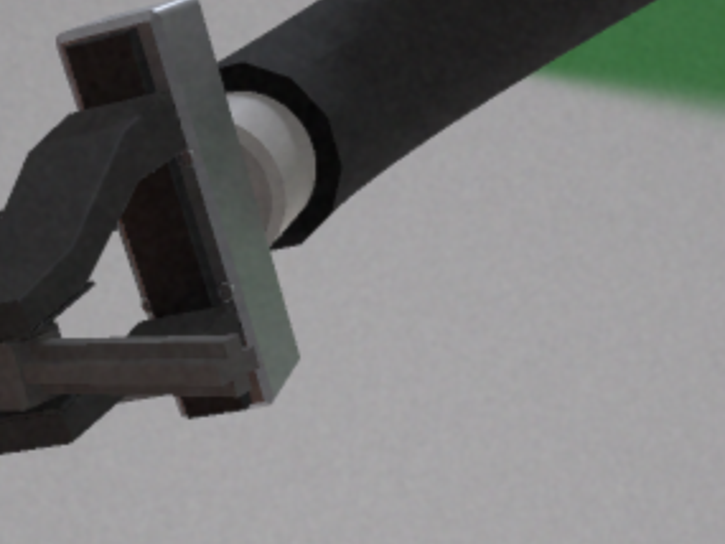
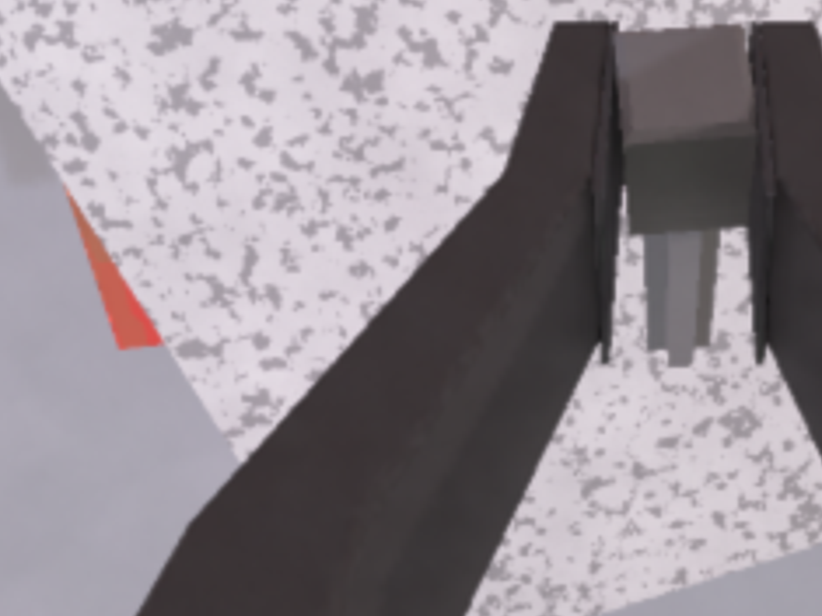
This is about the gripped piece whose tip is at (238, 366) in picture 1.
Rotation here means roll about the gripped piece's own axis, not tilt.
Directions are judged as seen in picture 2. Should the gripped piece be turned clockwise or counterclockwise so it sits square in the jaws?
Clockwise

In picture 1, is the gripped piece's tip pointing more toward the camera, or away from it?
Toward
